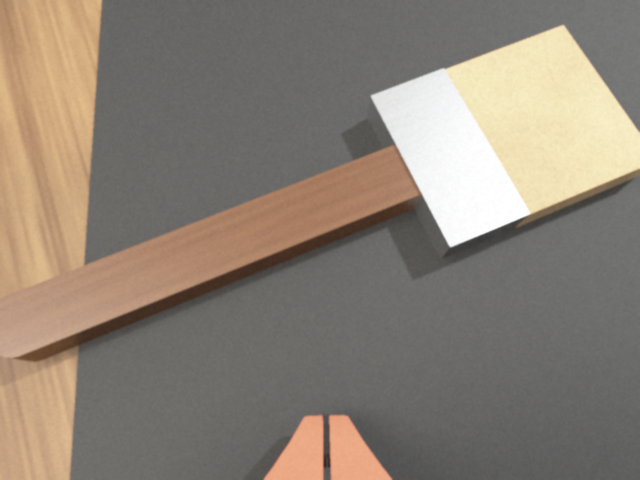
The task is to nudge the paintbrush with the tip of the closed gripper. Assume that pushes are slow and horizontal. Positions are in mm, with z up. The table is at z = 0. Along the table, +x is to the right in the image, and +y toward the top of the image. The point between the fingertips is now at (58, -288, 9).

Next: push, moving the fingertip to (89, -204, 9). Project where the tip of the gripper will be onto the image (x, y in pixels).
(422, 139)

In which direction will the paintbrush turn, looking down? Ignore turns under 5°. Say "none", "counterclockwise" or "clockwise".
none
